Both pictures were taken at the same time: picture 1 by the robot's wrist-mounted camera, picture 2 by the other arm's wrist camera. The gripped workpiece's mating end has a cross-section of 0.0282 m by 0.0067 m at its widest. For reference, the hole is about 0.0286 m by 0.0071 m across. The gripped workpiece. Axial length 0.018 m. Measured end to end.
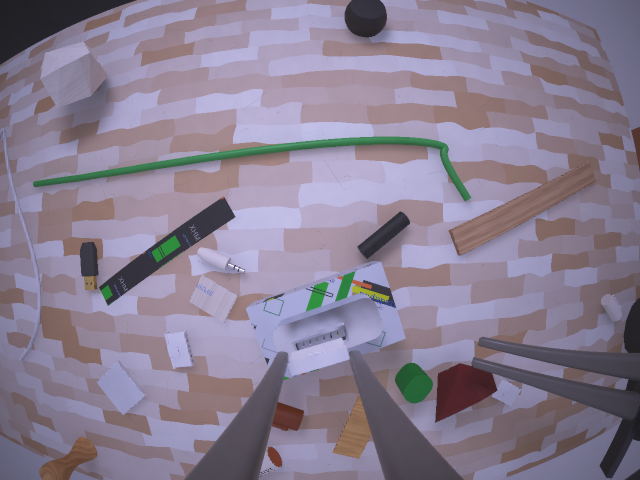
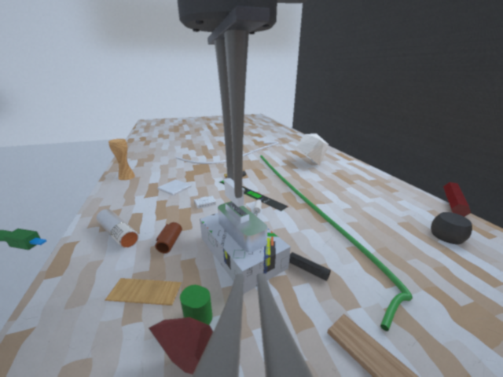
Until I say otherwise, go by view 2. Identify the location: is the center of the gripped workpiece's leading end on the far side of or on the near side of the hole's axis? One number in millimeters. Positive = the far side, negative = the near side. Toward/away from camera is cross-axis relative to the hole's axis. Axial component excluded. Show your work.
View 2: leading end at (234, 199), hole at (236, 208)
View 1: leading end at (318, 350), hole at (320, 341)
Let g be the gap along the axis, d the offset away from view 2's camera, and s the offset to the right in view 2
s ≈ -2.5 mm
In view 2 it looks 8.6 mm out along the axis: 0.85 g + 0.53 d = 8.6
In view 1 it looks -1.5 mm across the axis (right is positive): -0.97 d + 0.23 s = -1.5
Solving: g = 9.5 mm, d = 1.0 mm
So: +1.0
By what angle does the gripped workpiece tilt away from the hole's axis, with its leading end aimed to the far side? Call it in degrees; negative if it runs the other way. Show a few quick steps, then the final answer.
Leading end at (234, 199)
10 mm back along its center line: (233, 191)
If it were straight, that would be at (233, 191)
The difference has a component of 0.0 px to the far side
At about 0.47 px/mm, that's 0.0 / 0.47 = 0.0 mm
Its back end leans asin(0.0 / 10) = 0° that way
So: 0
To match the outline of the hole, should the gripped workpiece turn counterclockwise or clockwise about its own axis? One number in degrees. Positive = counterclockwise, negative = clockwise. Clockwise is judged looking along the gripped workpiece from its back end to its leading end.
+2
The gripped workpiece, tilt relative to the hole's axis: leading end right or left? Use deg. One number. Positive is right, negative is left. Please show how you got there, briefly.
Leading end at (234, 199)
10 mm back along its center line: (233, 191)
If it were straight, that would be at (233, 191)
The difference has a component of 0.0 px left
At about 1.02 px/mm, that's 0.0 / 1.02 = 0.0 mm
Its back end leans asin(0.0 / 10) = 0° that way
So: 0
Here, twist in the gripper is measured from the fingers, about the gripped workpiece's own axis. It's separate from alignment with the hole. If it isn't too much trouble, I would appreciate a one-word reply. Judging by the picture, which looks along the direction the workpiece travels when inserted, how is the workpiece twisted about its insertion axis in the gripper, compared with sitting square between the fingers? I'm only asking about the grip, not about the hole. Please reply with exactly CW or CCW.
CCW
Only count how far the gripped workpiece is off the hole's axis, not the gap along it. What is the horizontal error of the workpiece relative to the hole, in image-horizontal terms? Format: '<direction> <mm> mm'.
left 2.5 mm
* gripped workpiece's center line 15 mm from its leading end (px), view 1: (318, 359)
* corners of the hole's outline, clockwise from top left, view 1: (294, 343), (342, 327), (346, 339), (299, 354)
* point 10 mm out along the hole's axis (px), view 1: (321, 346)
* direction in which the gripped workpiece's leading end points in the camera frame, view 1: [-0.01, 0.04, 1.00]
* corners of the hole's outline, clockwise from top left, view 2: (227, 203), (232, 201), (247, 213), (241, 216)
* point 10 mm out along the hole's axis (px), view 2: (236, 200)
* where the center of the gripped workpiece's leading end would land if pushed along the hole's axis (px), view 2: (234, 208)
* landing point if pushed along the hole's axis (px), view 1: (318, 345)
